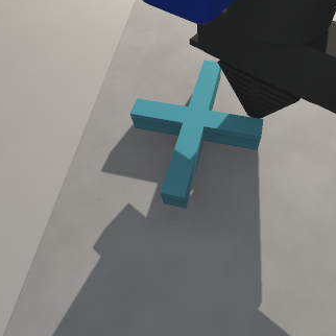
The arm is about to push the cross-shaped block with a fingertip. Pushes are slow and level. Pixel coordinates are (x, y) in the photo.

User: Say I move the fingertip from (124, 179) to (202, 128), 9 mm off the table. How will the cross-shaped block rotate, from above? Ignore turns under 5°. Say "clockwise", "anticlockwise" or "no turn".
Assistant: anticlockwise
